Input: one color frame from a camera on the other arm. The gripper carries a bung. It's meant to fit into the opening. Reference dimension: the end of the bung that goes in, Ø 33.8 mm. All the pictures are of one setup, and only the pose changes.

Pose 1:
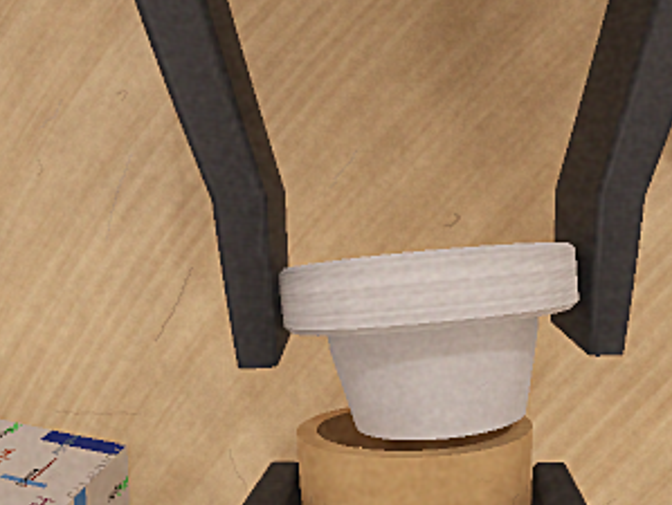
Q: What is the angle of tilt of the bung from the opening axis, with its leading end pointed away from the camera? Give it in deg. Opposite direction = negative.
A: 0
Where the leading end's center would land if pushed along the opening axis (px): [441, 430]

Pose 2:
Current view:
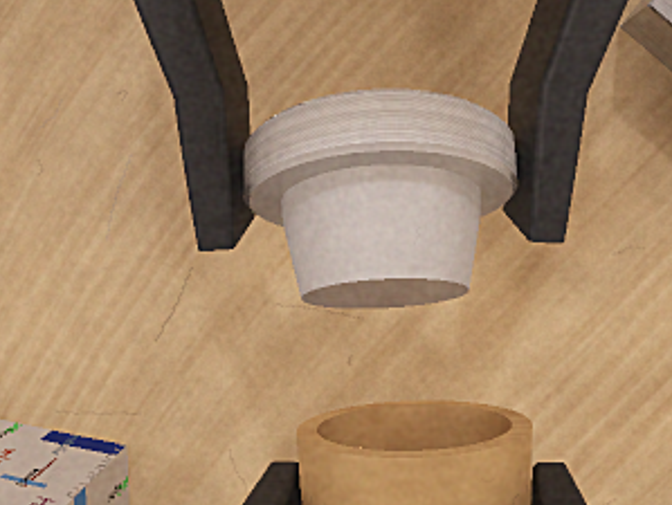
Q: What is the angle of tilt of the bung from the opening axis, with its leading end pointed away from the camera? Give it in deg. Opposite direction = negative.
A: -12
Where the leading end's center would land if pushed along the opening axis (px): [389, 425]

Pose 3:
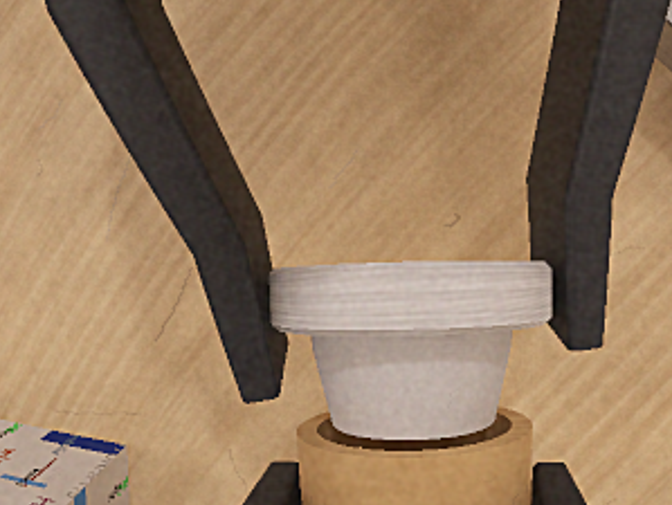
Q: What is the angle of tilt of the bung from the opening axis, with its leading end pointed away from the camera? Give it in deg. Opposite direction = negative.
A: 0
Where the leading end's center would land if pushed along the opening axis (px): [413, 424]

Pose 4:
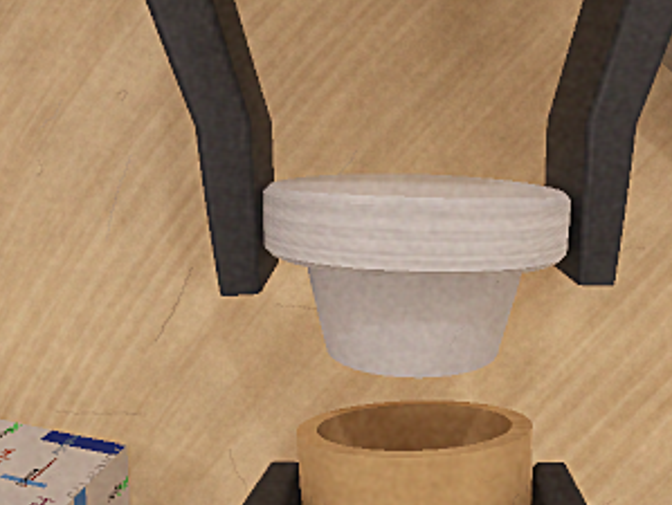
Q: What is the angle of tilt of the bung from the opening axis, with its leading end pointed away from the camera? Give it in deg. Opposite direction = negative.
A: 12
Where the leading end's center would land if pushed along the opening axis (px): [414, 428]

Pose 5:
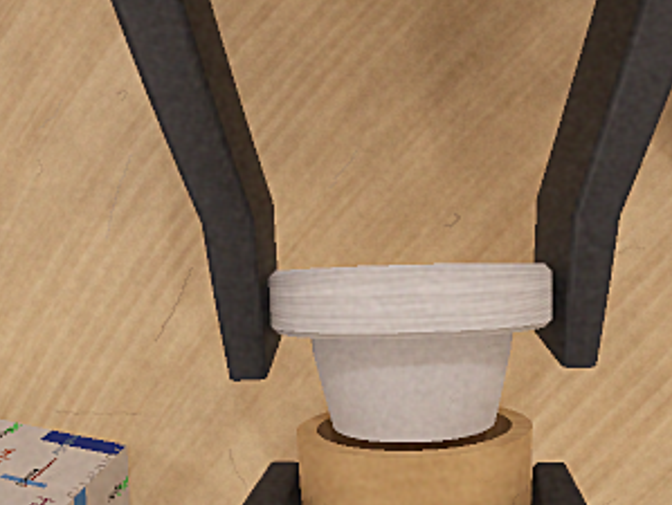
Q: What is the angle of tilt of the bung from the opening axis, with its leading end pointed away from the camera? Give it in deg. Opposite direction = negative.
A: 0
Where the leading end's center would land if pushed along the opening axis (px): [414, 424]

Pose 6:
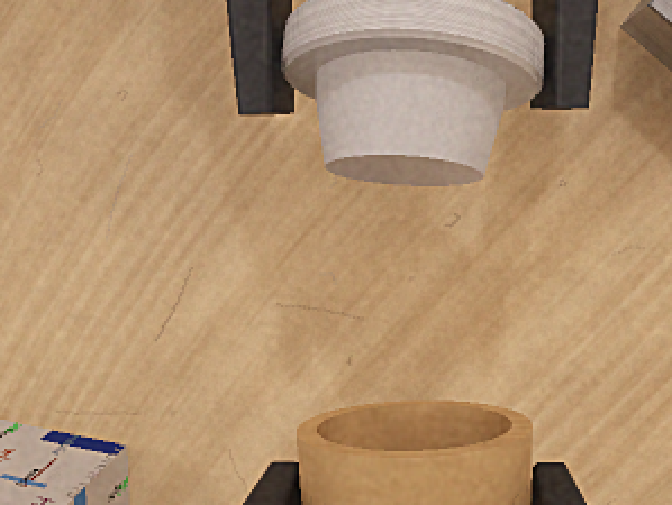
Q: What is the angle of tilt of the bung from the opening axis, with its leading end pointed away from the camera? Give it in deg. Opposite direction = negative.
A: -2
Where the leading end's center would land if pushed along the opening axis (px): [410, 416]

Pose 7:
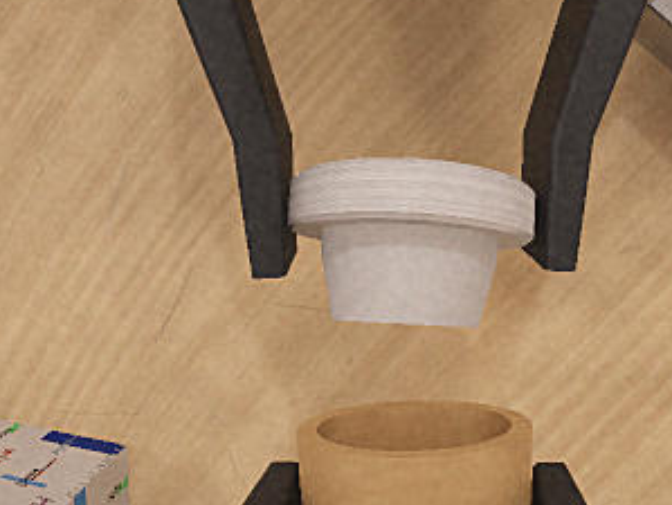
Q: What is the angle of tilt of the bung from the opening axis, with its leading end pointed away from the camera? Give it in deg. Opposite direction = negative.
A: -4
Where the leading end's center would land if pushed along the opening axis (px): [407, 406]

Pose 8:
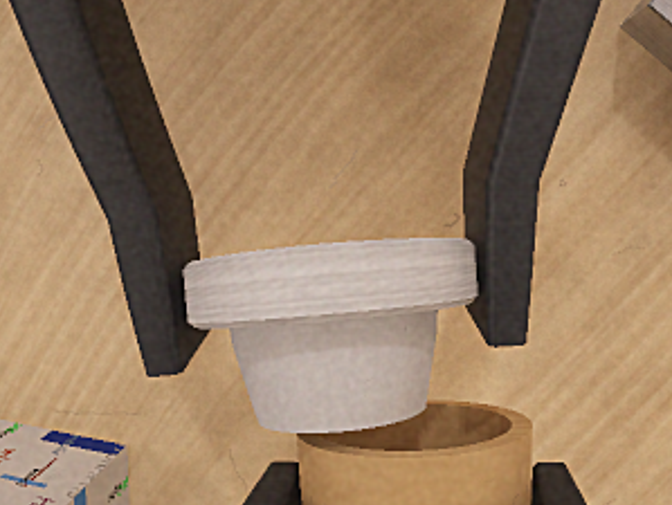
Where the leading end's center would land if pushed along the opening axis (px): [342, 431]
